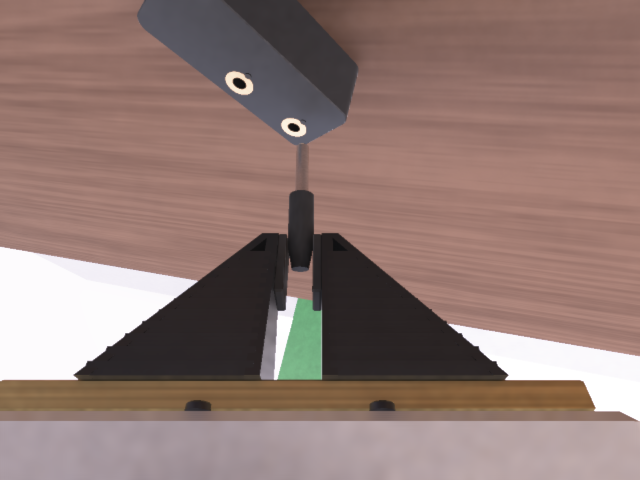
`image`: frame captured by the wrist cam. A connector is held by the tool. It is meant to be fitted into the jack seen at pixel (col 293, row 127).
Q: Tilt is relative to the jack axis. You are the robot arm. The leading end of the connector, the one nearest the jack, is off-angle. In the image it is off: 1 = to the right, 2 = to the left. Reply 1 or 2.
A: 2
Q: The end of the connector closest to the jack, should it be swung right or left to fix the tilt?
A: It should be swung right.
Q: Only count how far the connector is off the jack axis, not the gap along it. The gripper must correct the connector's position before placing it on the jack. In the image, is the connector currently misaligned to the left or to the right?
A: To the right
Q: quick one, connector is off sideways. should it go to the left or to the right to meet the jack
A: to the left
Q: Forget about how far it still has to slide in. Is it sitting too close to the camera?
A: Yes
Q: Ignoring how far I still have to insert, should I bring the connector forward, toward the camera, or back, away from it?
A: I should bring it back.
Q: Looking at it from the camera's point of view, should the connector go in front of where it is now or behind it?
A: behind
